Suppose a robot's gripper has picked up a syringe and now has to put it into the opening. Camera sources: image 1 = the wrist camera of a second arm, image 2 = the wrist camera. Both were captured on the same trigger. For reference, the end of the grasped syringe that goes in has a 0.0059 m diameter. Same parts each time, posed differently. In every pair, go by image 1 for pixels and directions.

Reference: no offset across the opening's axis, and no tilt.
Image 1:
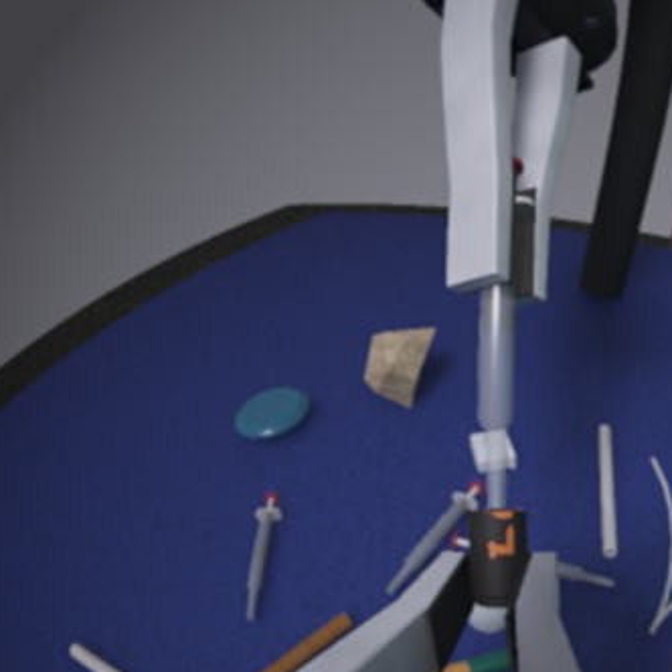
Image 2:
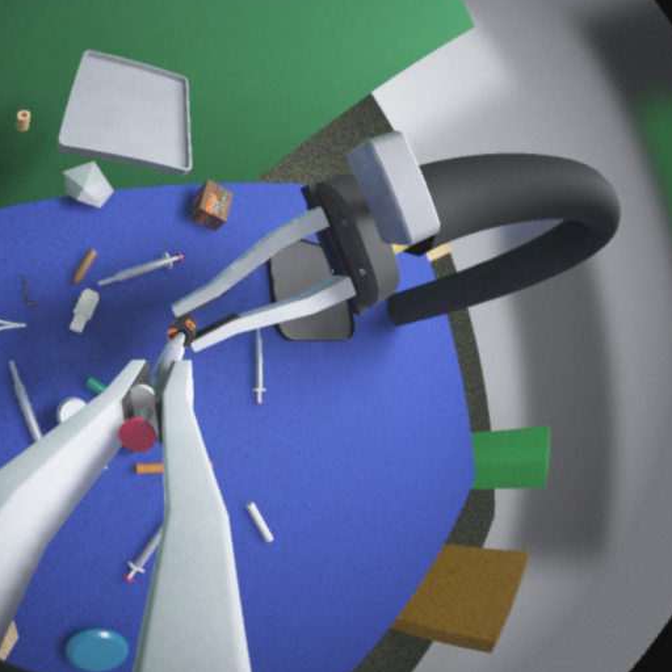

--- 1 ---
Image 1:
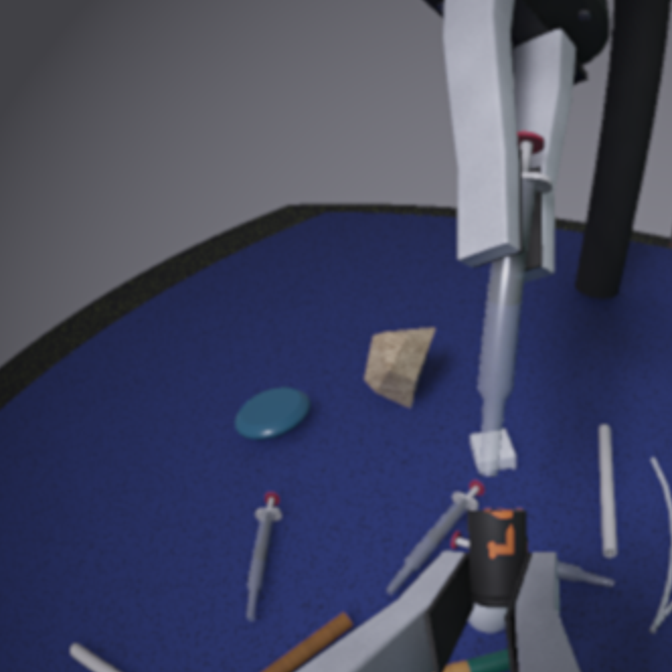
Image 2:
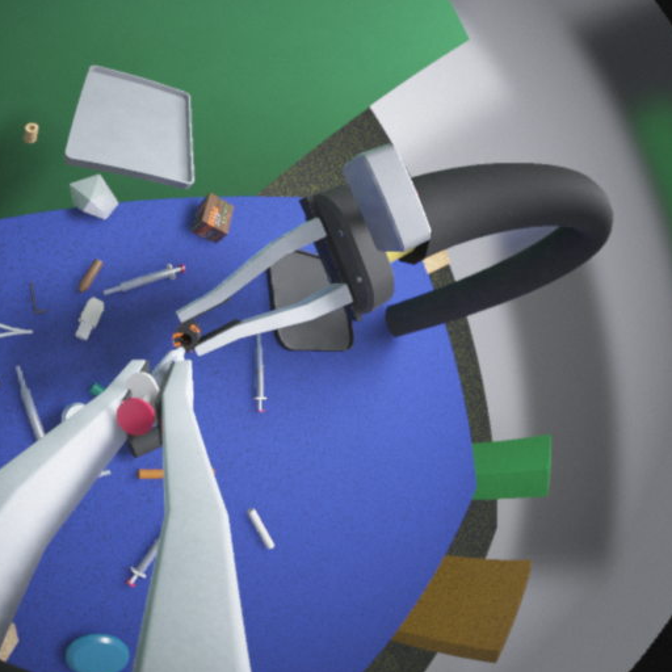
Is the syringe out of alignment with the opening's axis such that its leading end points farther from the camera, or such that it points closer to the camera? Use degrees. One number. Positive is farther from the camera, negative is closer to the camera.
4
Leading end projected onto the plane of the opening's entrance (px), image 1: (489, 510)

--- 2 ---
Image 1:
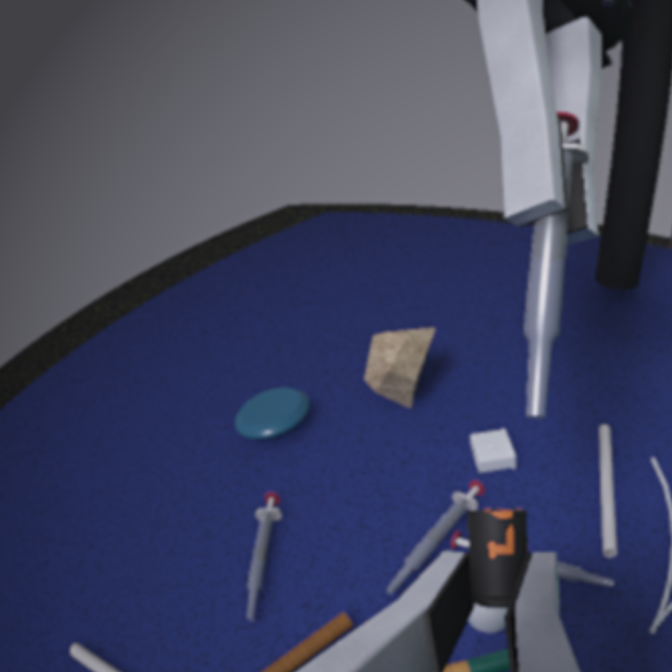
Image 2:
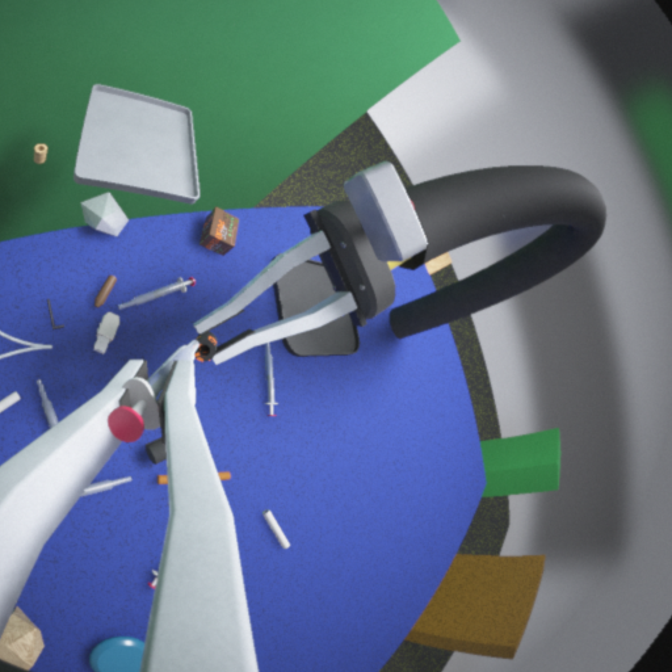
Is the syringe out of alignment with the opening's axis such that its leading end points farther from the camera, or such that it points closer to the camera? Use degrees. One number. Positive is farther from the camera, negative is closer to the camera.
-5
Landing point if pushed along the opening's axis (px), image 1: (536, 510)

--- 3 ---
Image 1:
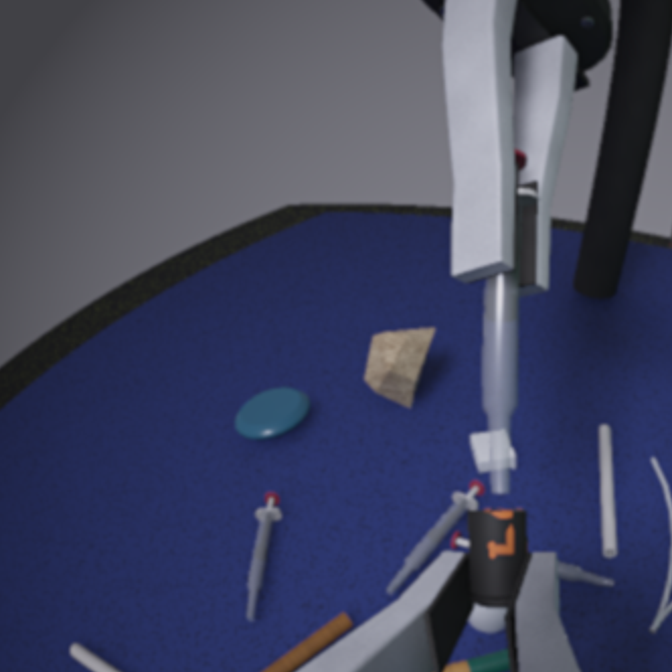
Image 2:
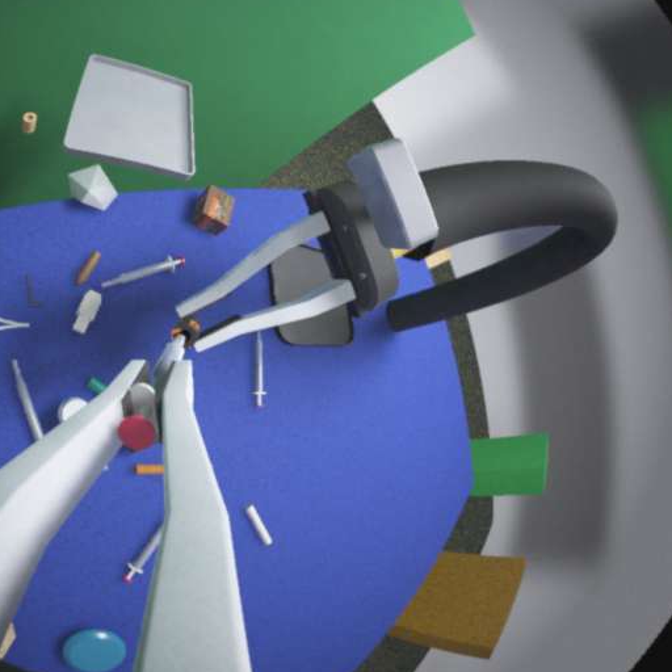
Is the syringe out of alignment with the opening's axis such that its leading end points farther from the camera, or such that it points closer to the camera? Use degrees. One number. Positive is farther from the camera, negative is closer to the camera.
0
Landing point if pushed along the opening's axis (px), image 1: (501, 510)

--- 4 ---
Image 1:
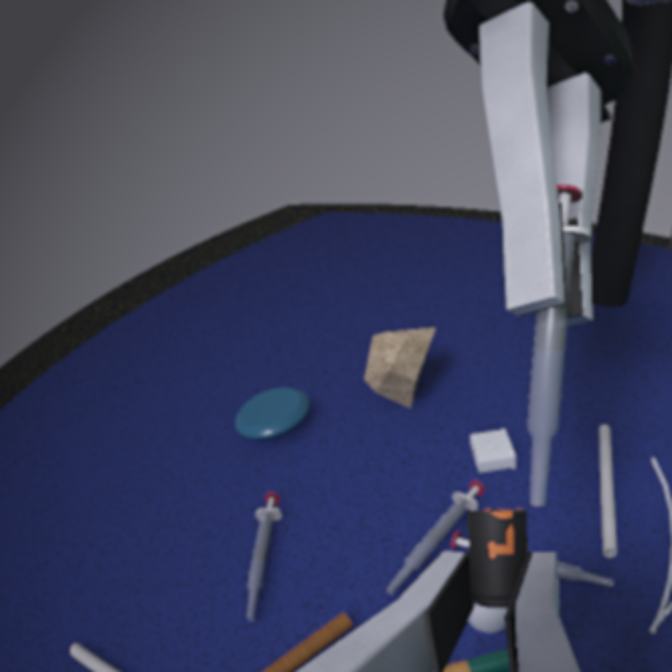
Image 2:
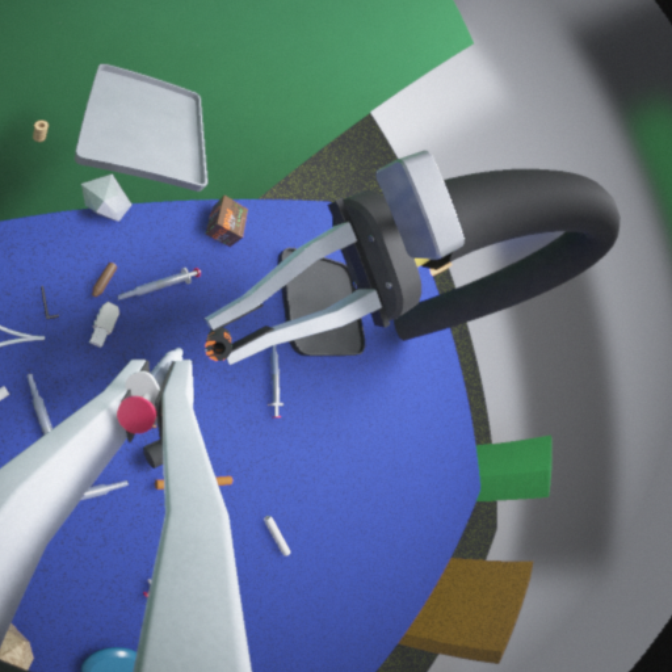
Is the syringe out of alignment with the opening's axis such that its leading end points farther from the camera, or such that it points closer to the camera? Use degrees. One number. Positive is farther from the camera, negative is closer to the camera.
4
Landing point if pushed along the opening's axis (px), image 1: (537, 506)

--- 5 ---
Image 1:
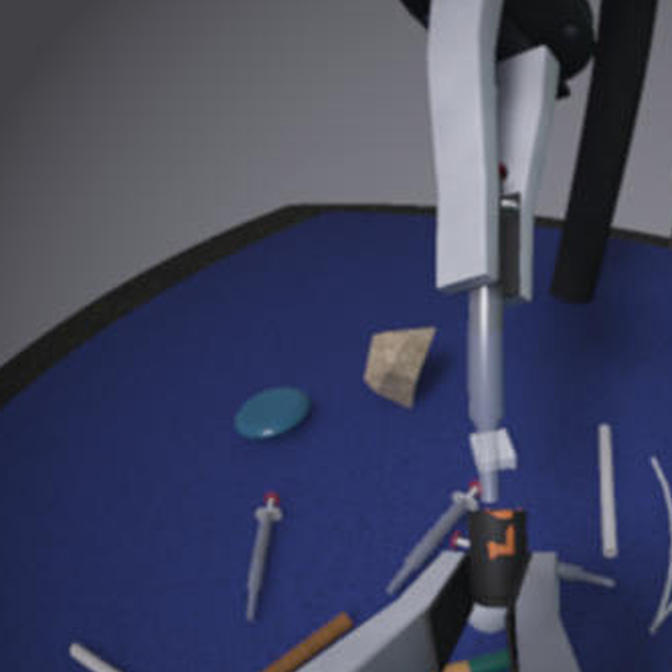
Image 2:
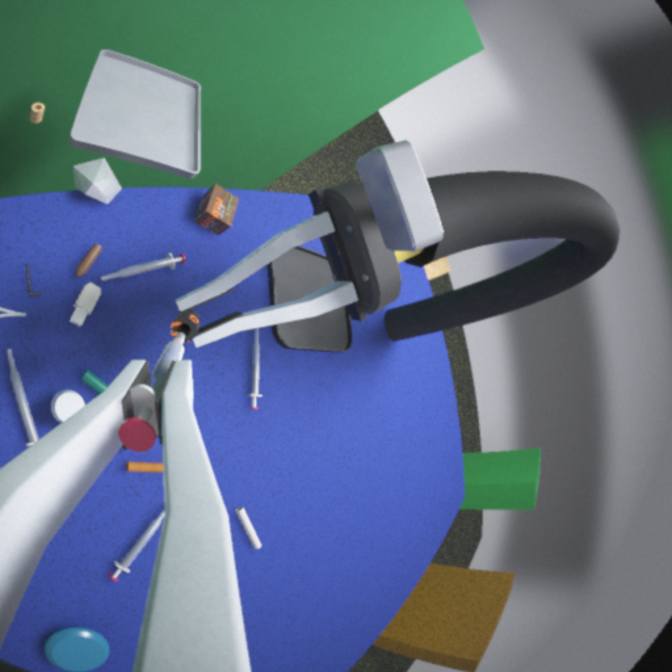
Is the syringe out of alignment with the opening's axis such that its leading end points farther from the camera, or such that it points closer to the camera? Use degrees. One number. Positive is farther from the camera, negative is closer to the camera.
-1
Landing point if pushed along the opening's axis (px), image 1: (490, 510)
